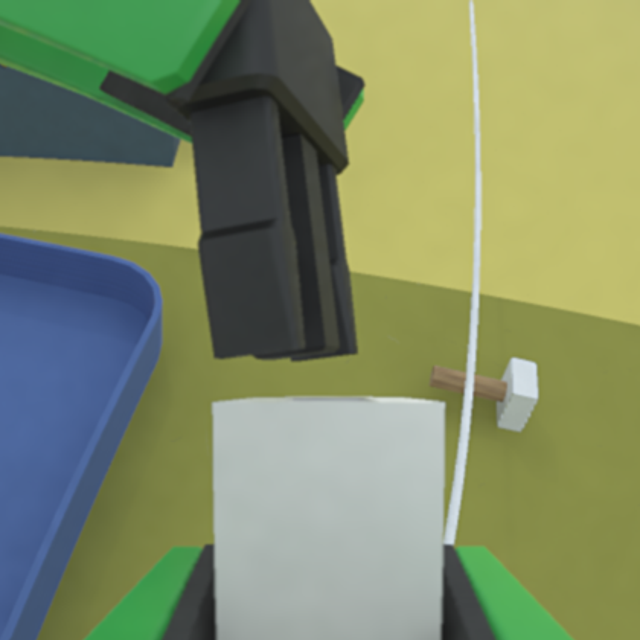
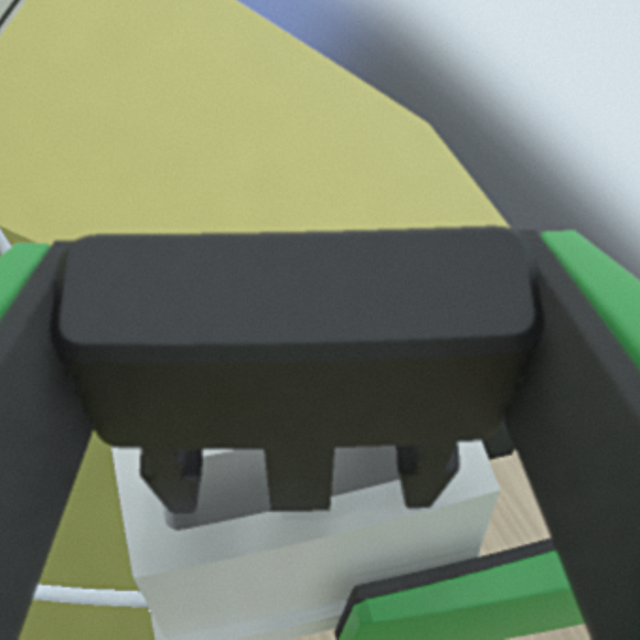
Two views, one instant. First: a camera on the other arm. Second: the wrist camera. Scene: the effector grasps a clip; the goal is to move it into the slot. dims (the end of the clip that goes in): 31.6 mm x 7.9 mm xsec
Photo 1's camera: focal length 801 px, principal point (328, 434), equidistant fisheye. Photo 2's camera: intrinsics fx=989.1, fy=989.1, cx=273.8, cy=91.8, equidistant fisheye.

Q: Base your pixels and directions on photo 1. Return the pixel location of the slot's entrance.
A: (328, 399)
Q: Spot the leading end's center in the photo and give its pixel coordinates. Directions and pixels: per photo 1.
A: (296, 355)
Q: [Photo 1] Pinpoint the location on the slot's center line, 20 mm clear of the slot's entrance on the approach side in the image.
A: (328, 207)
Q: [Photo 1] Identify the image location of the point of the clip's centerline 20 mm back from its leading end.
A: (275, 170)
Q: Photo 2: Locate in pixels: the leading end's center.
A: (299, 479)
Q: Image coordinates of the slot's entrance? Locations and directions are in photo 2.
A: (301, 469)
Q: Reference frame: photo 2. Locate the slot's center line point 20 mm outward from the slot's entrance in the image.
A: (295, 379)
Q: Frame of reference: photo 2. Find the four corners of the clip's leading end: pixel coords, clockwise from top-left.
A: (170, 446), (428, 441), (433, 507), (167, 513)
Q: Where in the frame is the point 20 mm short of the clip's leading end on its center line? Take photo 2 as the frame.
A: (298, 408)
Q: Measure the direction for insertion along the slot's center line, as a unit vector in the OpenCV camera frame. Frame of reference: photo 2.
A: [0.05, 0.74, 0.67]
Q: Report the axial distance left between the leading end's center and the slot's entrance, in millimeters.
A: 4.5
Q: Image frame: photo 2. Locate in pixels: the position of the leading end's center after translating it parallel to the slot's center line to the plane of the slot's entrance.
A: (301, 495)
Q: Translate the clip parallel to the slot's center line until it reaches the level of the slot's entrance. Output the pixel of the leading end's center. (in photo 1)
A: (296, 399)
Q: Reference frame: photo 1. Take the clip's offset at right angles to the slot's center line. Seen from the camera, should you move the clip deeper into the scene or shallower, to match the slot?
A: Shallower
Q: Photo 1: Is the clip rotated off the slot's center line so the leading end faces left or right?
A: Right
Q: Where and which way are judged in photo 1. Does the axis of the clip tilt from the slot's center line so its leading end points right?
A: Yes
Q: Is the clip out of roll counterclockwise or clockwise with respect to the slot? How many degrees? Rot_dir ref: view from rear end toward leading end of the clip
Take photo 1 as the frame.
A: 13 deg clockwise
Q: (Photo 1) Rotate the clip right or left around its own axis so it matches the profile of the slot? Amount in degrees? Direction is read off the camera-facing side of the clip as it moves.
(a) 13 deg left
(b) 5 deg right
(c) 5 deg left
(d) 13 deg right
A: d
